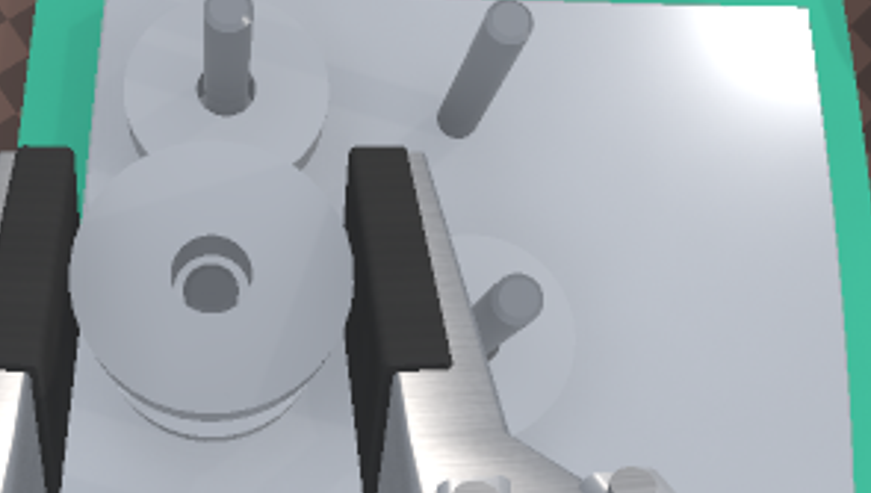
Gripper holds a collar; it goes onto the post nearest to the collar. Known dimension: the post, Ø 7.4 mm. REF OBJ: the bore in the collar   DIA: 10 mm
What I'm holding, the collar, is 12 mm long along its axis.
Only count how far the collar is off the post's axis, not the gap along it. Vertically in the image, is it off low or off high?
Low
